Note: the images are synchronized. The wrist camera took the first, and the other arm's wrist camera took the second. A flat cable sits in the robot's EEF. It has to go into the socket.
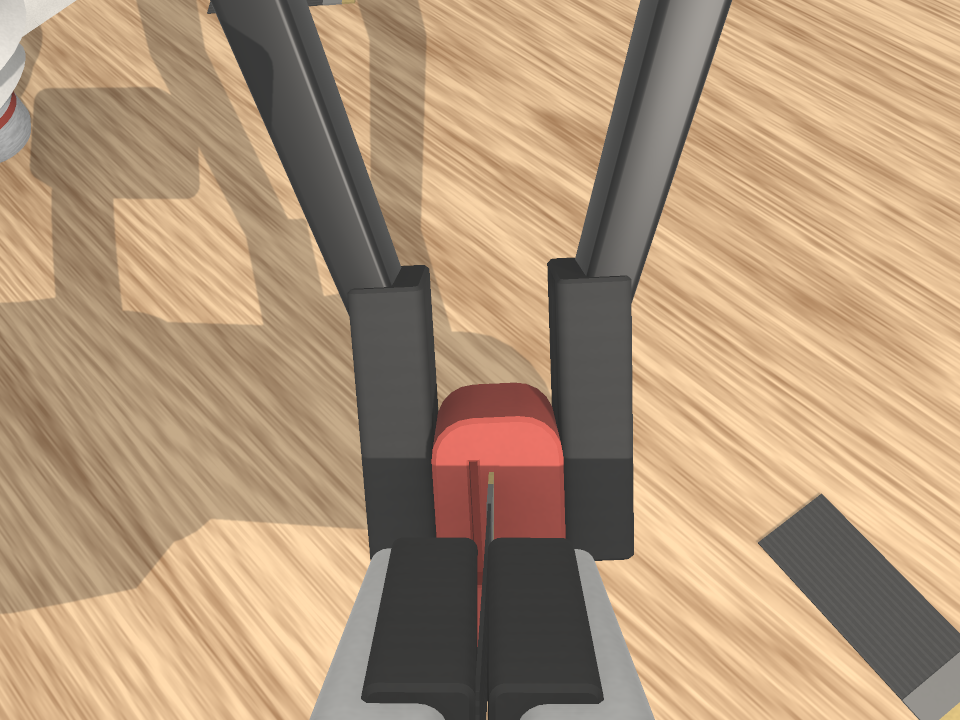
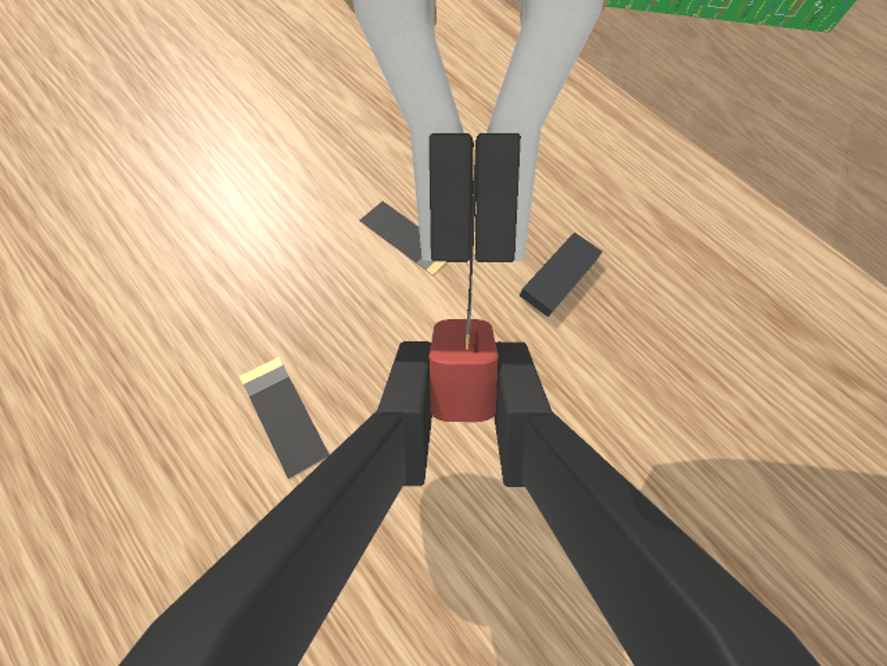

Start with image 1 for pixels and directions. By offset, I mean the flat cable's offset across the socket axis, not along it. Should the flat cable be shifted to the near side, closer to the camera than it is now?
Yes

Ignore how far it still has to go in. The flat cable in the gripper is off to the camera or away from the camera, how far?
Away from the camera, 1.0 mm.

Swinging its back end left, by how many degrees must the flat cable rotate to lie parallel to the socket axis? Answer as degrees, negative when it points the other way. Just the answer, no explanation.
-2

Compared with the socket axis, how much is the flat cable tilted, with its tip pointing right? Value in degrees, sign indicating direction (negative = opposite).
+2

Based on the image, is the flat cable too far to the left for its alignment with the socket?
No

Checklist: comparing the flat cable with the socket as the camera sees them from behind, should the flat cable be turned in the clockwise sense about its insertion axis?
No

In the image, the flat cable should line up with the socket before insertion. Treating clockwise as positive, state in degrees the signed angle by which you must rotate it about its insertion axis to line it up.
-3°
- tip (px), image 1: [491, 533]
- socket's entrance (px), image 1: [476, 525]
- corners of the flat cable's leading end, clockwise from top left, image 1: [488, 472], [494, 472], [493, 591], [488, 591]
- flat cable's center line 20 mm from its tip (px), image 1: [486, 612]
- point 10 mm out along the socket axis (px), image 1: [476, 560]
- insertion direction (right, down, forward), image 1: [0.00, -0.25, 0.97]
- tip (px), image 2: [468, 338]
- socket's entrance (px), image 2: [475, 340]
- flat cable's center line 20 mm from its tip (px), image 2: [471, 262]
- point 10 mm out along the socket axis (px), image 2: [475, 303]
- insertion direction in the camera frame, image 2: [0.00, 0.93, 0.37]
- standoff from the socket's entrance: 0.2 mm
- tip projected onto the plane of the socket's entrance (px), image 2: [468, 338]
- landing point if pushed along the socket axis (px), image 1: [491, 532]
